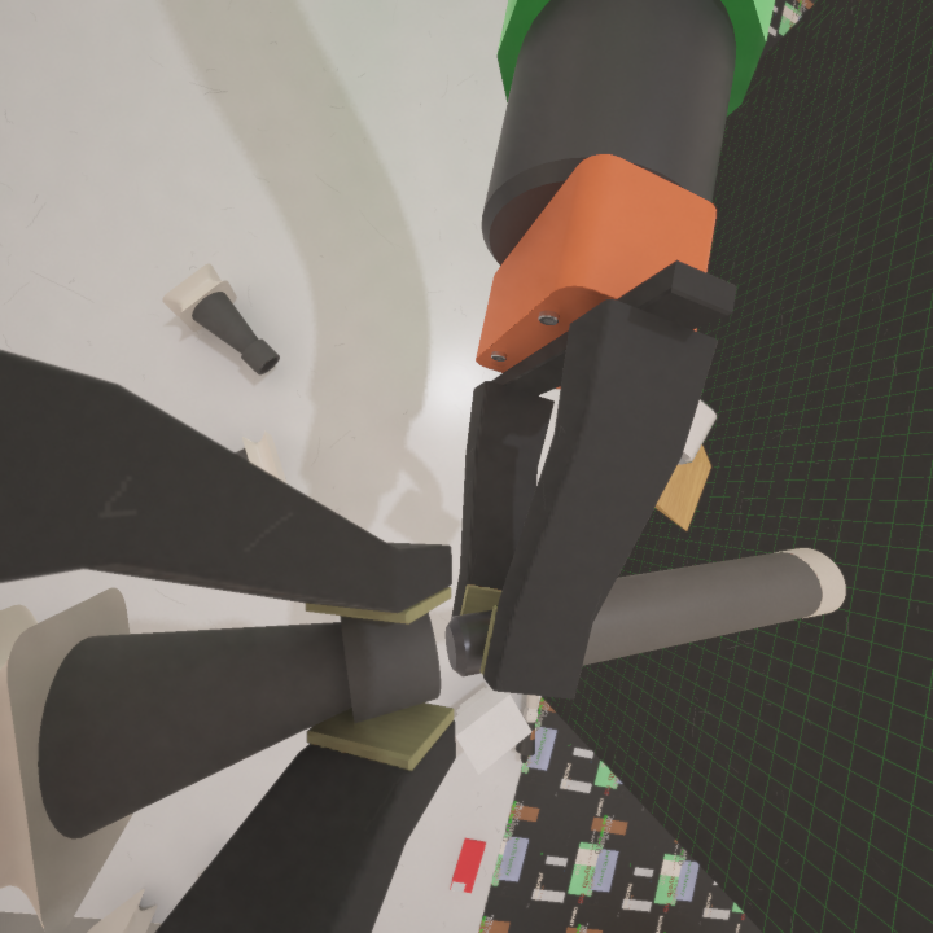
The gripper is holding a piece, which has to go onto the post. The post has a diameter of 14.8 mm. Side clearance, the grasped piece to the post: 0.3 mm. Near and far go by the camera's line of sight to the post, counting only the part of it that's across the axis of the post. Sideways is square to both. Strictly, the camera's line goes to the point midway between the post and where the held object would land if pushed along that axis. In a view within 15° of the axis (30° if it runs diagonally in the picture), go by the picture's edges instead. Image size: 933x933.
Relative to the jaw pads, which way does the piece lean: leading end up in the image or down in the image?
up
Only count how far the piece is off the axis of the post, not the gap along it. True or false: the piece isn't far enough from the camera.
True
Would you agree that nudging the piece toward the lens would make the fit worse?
Yes
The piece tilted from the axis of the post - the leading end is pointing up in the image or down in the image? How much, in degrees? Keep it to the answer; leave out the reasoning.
up, 4°
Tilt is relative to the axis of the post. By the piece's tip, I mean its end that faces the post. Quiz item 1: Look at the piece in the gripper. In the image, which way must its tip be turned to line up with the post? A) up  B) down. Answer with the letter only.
B
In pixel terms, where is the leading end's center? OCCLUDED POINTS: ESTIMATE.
[427, 642]
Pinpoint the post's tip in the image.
[450, 647]
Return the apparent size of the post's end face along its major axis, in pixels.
45 px
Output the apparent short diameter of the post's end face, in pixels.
9 px
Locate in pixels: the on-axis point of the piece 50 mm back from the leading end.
[117, 722]
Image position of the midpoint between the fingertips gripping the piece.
[405, 645]
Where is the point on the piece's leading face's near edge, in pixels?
[435, 640]
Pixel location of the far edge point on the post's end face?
[446, 647]
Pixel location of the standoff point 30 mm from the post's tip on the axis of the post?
[328, 670]
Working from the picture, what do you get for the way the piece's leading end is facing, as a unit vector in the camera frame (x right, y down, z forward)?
[0.94, -0.13, 0.30]
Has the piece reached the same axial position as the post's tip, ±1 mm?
no
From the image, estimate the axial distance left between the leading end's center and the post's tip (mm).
10.9 mm
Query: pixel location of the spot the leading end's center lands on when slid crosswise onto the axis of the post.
[408, 655]
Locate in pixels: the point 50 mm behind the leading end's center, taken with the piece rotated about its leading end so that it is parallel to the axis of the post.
[118, 698]
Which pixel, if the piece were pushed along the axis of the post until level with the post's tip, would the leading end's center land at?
[481, 632]
